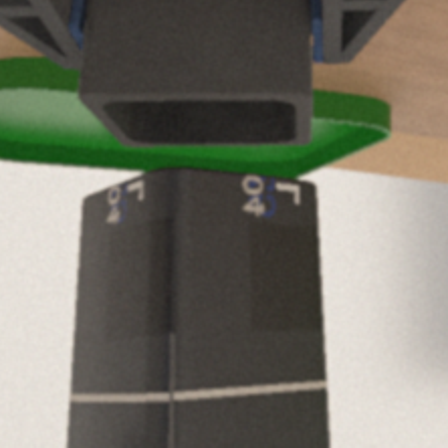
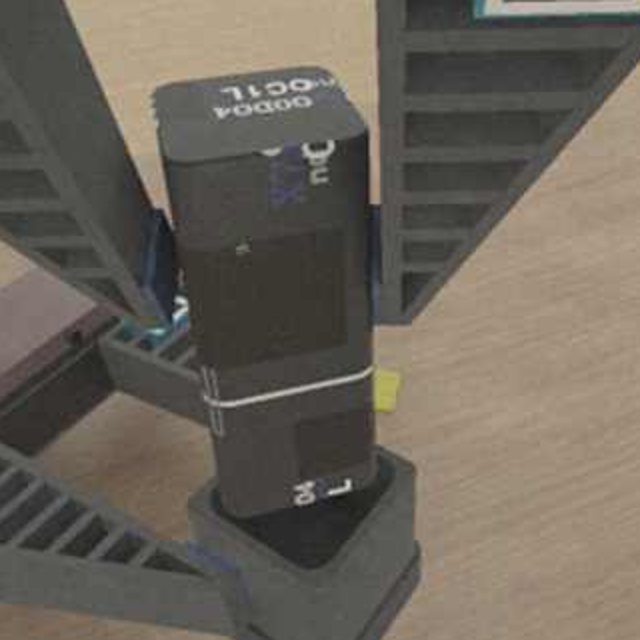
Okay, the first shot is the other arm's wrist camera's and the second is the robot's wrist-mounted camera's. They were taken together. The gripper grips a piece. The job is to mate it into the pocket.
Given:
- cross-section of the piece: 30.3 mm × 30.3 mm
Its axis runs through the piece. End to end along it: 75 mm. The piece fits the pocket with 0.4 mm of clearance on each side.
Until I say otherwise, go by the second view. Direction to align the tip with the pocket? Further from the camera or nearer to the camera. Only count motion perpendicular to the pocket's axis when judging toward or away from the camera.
nearer

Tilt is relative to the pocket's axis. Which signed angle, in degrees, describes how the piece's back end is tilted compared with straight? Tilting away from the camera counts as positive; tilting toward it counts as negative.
+2°

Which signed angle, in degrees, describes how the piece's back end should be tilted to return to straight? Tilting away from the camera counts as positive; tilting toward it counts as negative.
-2°

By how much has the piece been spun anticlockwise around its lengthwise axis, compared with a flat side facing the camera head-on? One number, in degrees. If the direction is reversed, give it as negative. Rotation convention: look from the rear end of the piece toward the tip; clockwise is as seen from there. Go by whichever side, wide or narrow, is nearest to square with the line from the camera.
7

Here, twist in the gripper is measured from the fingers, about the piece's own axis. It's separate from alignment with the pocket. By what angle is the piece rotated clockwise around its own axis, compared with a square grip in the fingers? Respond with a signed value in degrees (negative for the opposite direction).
-17

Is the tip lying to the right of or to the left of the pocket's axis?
left

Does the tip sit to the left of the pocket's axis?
yes

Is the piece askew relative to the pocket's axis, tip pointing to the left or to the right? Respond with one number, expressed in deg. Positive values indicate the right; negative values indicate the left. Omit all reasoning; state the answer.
-1
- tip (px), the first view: (199, 190)
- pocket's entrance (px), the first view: (206, 124)
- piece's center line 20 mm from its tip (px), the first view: (198, 321)
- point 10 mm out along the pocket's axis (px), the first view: (204, 183)
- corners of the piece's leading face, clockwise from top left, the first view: (76, 198), (167, 164), (324, 181), (223, 210)
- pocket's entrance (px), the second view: (303, 485)
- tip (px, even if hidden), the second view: (289, 446)
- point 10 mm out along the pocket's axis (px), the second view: (299, 454)
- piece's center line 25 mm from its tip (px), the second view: (280, 353)
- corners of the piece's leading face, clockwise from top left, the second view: (208, 412), (340, 384), (378, 484), (228, 521)
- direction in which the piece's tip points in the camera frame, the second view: [0.02, 0.83, 0.55]
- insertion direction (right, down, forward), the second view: [0.02, 0.81, 0.59]
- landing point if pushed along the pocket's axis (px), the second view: (294, 482)
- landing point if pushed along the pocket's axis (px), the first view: (202, 121)
